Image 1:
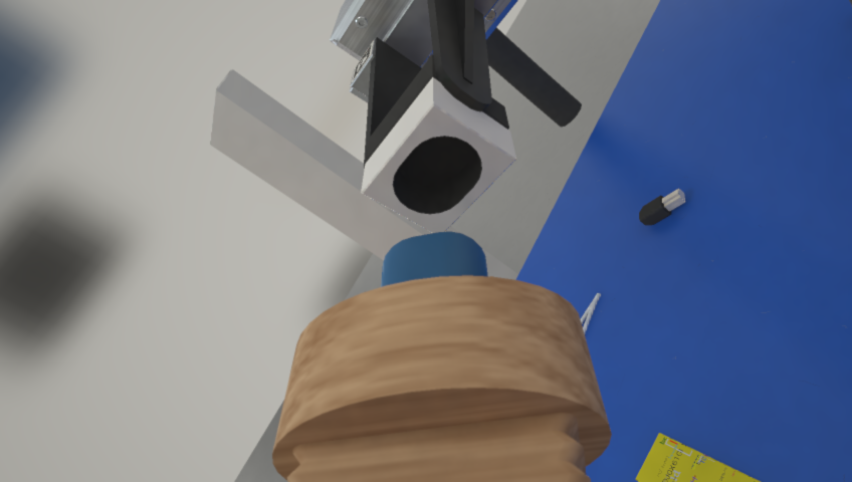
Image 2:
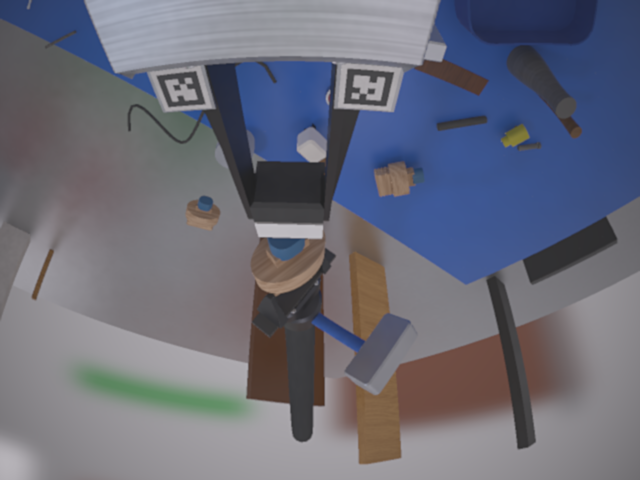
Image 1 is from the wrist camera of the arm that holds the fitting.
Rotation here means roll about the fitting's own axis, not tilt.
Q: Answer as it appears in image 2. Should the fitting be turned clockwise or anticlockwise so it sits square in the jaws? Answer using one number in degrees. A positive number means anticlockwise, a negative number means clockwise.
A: 13

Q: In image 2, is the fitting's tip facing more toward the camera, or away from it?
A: Toward

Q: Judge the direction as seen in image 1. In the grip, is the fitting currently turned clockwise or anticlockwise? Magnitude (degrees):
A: 13 degrees anticlockwise

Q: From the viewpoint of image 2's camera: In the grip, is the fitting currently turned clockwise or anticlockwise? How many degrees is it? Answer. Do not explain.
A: 13 degrees clockwise
